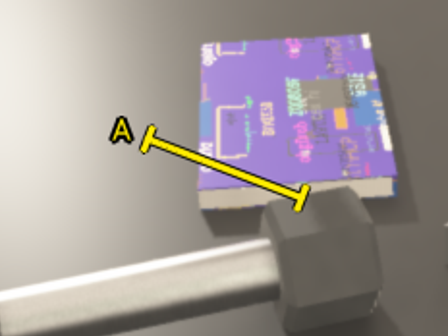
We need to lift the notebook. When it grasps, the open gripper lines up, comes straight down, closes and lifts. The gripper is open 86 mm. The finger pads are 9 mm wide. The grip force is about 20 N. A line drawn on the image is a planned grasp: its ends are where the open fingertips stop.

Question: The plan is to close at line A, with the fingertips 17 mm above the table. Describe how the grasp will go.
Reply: The fingers miss it, and close on air.
